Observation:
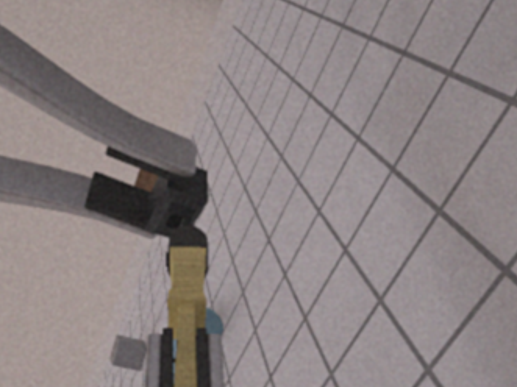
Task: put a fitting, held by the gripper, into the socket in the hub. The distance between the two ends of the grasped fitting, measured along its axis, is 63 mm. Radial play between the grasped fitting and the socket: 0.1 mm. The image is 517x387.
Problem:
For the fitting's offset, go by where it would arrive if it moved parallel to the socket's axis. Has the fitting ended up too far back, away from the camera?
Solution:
Yes

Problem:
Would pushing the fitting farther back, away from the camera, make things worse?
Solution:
Yes

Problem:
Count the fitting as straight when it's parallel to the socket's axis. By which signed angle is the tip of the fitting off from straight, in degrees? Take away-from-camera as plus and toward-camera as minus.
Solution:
+3°

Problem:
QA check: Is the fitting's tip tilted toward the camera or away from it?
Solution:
The tip is tilted 3° away from the camera.

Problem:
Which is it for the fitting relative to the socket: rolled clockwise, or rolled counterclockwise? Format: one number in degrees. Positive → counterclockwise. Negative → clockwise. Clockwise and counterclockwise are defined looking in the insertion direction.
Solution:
23

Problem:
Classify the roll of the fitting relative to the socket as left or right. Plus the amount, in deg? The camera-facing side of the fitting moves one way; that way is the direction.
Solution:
Left, 23 degrees

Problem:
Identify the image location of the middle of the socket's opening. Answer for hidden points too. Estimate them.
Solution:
(174, 222)

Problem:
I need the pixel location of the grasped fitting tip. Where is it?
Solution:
(188, 227)

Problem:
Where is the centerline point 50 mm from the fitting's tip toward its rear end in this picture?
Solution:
(185, 378)

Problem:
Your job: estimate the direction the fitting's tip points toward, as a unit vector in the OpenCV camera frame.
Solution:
[0.01, -0.71, 0.70]

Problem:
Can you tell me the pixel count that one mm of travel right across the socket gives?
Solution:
3.7

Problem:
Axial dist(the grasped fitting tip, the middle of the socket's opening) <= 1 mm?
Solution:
Yes

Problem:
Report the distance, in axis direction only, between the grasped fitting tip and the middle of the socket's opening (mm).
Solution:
0.3 mm

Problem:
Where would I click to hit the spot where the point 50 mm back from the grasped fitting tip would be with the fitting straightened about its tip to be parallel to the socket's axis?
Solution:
(185, 385)
